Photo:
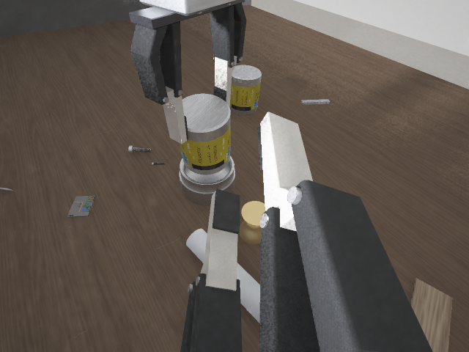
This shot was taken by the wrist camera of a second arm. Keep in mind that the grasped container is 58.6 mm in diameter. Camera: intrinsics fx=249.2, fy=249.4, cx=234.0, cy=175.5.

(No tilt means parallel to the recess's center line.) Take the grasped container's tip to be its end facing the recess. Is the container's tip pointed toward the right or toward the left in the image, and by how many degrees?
Toward the right, 3°

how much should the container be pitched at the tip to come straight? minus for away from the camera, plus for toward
+8°

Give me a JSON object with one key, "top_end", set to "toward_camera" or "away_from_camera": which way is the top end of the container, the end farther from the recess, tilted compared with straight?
{"top_end": "toward_camera"}
